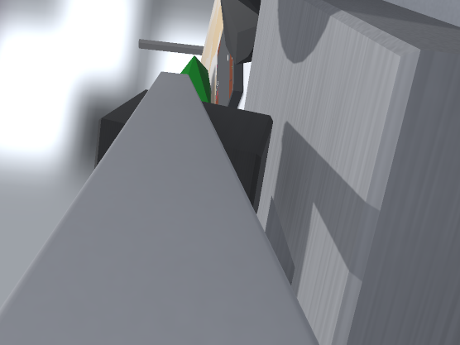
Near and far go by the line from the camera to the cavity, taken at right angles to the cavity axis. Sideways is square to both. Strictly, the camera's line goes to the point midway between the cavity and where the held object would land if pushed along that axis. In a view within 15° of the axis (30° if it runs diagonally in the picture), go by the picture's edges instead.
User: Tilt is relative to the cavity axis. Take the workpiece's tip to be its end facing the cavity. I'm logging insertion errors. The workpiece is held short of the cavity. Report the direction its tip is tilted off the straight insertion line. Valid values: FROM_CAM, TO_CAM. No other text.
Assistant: TO_CAM
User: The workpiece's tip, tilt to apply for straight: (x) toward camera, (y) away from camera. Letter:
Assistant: y
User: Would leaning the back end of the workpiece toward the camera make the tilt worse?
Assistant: No
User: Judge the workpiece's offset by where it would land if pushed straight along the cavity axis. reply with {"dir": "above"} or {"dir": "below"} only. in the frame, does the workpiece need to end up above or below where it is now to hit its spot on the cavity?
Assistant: {"dir": "below"}
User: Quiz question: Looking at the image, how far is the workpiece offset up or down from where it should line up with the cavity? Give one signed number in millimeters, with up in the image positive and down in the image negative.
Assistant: +15.7 mm
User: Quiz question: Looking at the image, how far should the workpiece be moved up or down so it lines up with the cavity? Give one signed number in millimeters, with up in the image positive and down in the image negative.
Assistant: -15.7 mm
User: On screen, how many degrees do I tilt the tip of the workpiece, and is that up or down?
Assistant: 9°, up
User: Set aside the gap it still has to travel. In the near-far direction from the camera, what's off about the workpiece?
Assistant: It's too near the camera.
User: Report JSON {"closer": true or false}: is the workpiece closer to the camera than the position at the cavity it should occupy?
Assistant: {"closer": true}
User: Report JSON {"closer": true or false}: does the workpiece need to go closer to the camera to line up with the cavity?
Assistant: {"closer": false}
